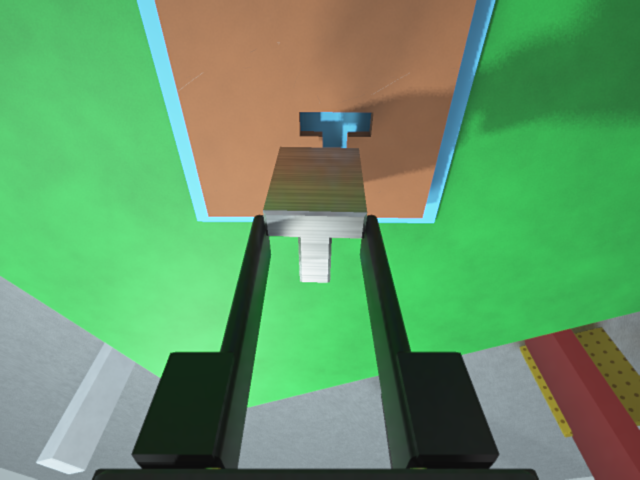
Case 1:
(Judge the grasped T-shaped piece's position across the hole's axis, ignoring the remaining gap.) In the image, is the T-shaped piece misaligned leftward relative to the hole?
Yes
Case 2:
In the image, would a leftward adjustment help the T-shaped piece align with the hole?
No
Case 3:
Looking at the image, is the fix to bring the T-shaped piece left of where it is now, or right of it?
The fix is to bring it right.
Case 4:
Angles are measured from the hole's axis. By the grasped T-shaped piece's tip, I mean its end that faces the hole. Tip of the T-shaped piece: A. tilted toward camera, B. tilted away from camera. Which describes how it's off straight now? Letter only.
A
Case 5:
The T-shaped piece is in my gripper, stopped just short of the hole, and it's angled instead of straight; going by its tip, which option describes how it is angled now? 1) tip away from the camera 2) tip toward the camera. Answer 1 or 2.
2
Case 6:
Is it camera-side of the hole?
No.
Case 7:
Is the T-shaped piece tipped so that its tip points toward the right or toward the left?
Its tip points toward the right.
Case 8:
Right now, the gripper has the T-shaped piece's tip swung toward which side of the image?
Right
